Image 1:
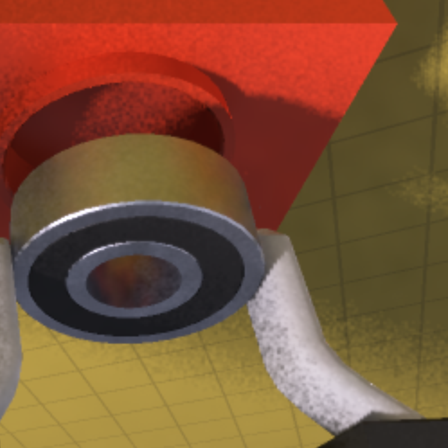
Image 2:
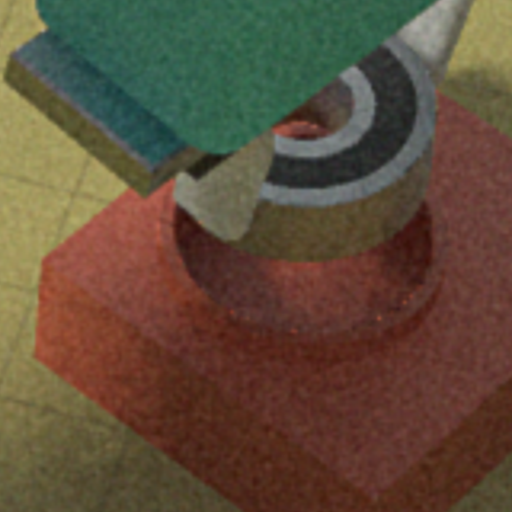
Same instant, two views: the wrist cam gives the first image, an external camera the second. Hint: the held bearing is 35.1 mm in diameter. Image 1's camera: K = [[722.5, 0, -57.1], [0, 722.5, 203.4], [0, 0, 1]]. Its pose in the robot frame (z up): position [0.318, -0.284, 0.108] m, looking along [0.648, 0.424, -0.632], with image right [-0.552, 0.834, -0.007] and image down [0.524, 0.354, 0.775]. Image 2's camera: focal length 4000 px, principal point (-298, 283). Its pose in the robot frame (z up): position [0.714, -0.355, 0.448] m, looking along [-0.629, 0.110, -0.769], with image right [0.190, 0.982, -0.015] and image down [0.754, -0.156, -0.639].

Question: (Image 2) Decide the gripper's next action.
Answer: Swing the held bearing's tail end 3.0° to the right and 2.5° further from the camera, pivoting on its leading end. Shift the held bearing 1.9 mm to the right and 1.3 mm nearer to the camera. Then slide it straight in.
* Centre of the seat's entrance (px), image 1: (110, 164)
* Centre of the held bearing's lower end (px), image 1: (125, 216)
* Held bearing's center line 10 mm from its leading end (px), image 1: (131, 270)
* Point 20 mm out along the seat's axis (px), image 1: (129, 263)
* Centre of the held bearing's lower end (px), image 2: (300, 160)
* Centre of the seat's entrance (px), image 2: (303, 231)
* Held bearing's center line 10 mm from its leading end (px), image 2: (303, 113)
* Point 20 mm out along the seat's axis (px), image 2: (318, 134)
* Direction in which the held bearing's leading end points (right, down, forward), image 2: [0.08, 0.61, 0.79]
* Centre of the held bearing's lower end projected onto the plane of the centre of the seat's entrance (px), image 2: (291, 222)
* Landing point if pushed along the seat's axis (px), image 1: (113, 155)
